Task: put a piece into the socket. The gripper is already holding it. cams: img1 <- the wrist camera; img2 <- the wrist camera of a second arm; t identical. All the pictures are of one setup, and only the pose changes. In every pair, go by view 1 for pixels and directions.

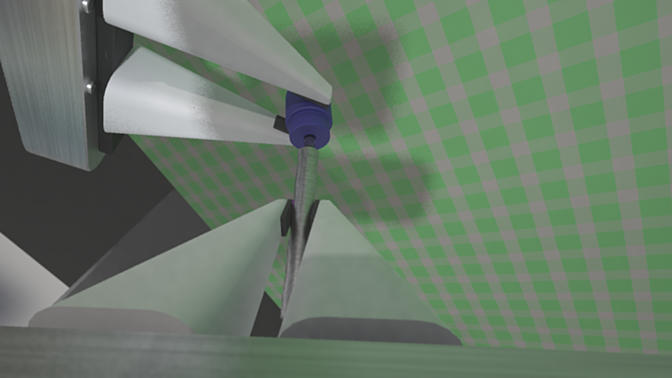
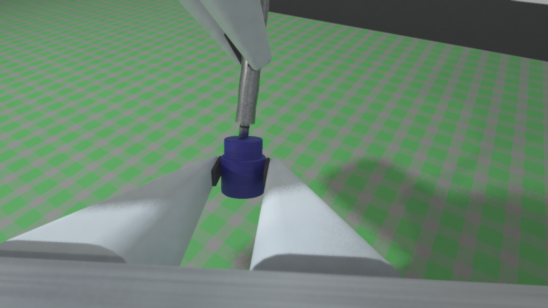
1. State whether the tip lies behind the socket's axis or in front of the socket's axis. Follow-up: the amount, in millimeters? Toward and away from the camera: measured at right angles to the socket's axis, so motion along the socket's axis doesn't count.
0.0 mm
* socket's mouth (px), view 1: x=309, y=138

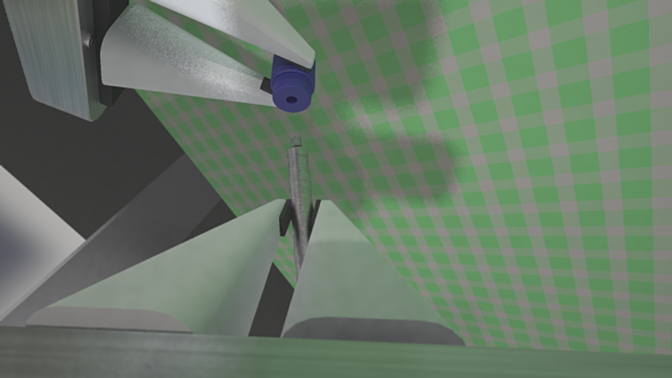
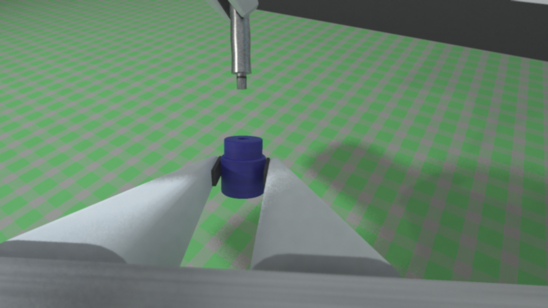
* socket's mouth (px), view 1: x=291, y=100

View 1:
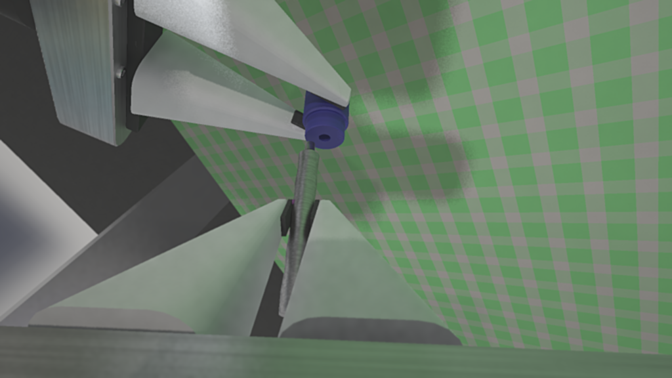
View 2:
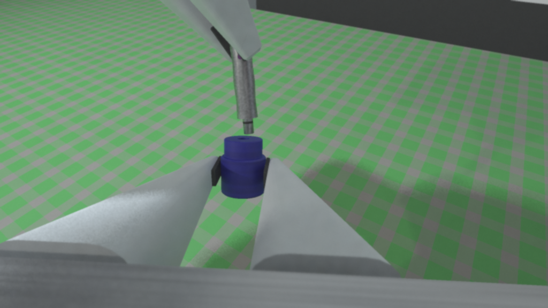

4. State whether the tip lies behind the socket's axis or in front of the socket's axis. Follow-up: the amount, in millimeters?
behind, 0.9 mm
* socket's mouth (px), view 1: x=324, y=138

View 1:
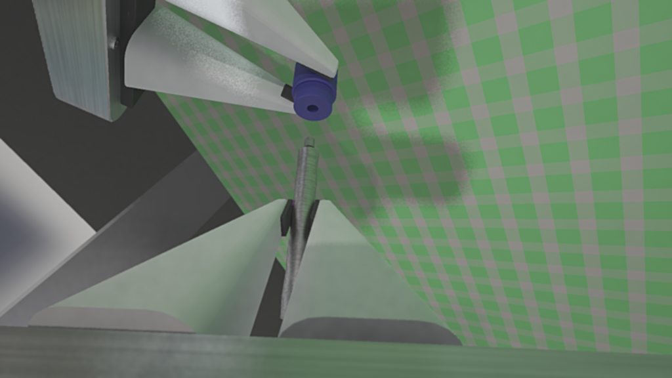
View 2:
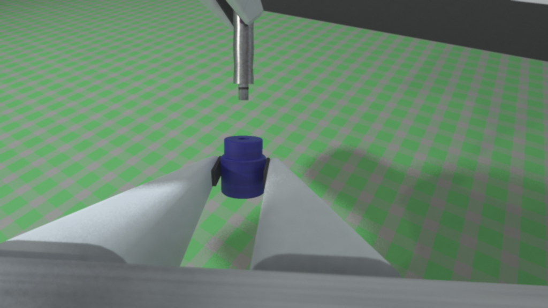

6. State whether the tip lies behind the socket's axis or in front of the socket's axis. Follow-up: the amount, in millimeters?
0.0 mm
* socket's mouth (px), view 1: x=312, y=109

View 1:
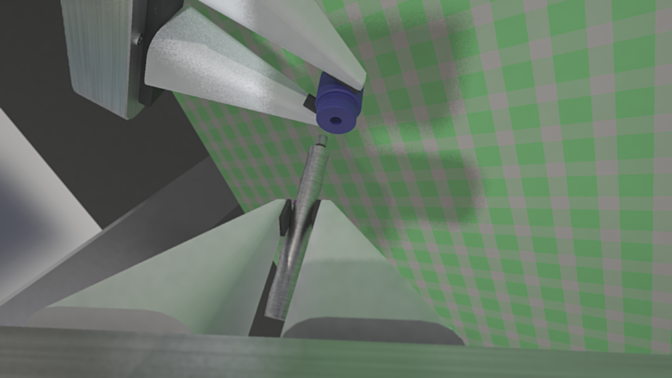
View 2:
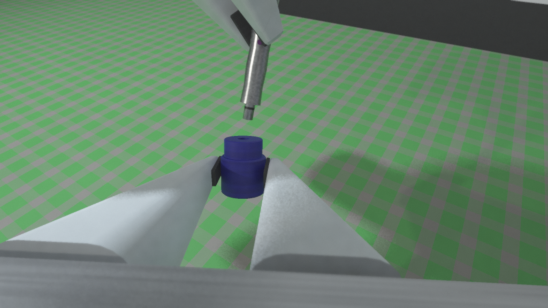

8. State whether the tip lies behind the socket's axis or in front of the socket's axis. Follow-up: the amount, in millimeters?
behind, 0.7 mm
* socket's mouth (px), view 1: x=335, y=121
